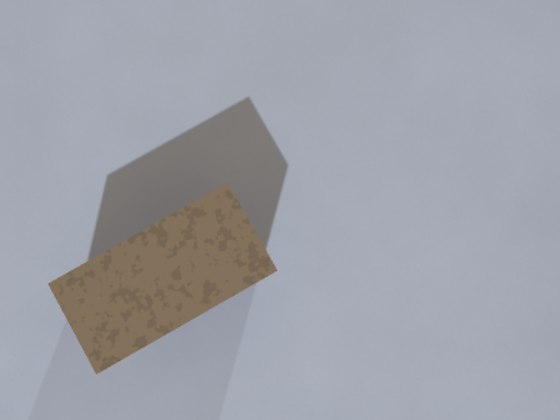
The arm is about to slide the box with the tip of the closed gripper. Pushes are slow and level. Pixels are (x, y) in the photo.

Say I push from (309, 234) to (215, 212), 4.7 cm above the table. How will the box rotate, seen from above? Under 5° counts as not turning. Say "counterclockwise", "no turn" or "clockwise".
counterclockwise

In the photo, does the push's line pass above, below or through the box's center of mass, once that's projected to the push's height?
Above it

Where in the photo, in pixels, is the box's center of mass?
(169, 270)

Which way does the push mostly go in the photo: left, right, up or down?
left
